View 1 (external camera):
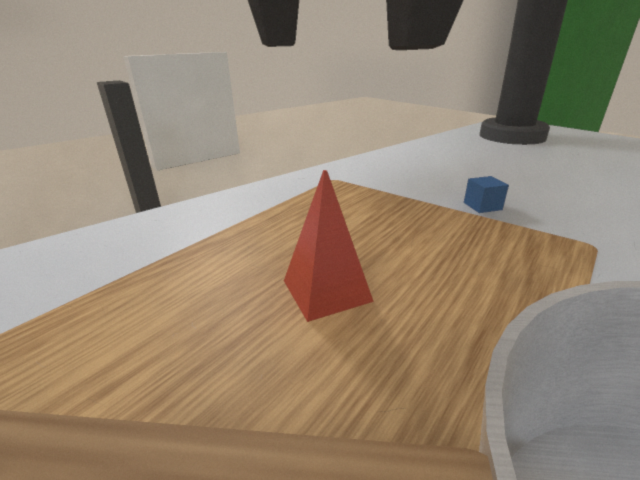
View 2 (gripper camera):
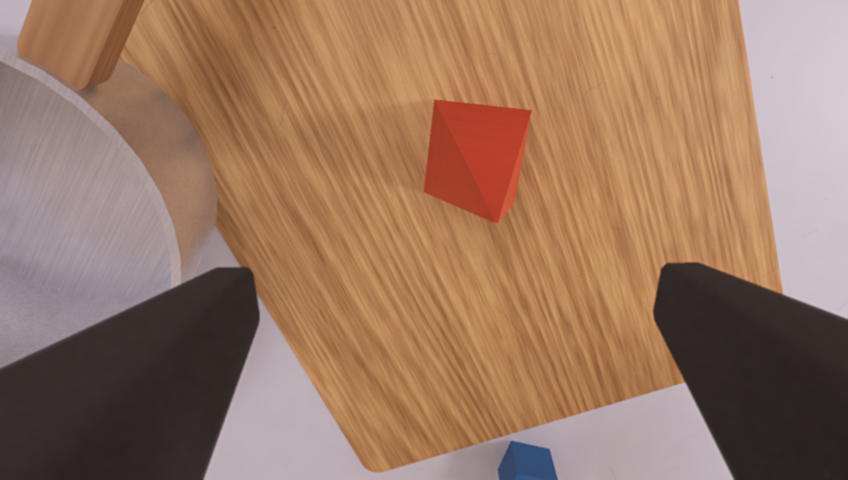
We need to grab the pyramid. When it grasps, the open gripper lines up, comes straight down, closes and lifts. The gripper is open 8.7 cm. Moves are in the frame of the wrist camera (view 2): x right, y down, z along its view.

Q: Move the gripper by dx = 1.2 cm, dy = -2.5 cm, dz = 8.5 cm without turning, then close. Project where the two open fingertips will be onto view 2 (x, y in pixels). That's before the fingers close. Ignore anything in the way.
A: (357, 205) and (592, 203)

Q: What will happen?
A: It's held firmly, and lifts cleanly.

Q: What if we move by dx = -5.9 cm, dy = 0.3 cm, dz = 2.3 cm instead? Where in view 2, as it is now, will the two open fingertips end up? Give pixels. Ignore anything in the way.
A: (58, 297) and (392, 293)

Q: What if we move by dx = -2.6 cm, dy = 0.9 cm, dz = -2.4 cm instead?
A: (66, 361) and (565, 357)

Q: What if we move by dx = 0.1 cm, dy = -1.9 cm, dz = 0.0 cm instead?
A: (261, 206) and (660, 202)

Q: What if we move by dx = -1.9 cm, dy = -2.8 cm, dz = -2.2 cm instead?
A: (110, 151) and (599, 145)
